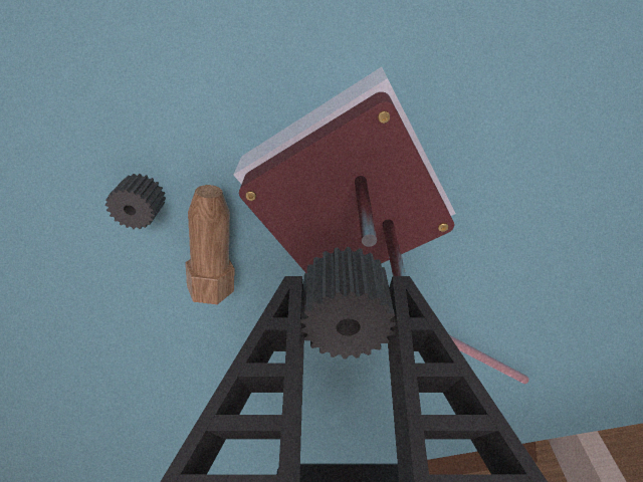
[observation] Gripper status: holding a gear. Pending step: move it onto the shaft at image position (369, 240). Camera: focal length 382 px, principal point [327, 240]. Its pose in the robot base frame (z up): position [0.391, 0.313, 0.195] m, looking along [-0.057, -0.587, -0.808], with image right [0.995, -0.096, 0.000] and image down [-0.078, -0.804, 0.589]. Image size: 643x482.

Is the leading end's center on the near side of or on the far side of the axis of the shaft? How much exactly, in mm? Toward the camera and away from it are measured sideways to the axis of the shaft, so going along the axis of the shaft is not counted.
Near side, 4.0 mm

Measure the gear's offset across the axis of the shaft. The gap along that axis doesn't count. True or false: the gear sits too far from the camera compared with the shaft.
False

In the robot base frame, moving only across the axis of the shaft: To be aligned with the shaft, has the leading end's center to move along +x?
Yes

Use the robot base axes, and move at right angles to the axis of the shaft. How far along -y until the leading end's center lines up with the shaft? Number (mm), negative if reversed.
3.7

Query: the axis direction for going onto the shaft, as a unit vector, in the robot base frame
[0.00, 0.00, -1.00]

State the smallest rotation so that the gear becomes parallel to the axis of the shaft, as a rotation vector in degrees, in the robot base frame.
[2, 0, 0]

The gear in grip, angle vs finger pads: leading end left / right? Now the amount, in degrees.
0 degrees

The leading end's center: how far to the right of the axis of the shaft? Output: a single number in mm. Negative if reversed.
-9.2

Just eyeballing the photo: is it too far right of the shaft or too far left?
It's too far left.

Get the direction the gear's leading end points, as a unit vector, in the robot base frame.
[-0.01, -0.03, -1.00]
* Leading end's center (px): [345, 280]
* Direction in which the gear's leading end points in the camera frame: [0.00, -0.56, 0.83]
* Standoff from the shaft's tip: 24.4 mm
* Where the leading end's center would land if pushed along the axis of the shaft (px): [342, 234]
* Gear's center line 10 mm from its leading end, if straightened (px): [346, 304]
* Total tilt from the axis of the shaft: 2 degrees
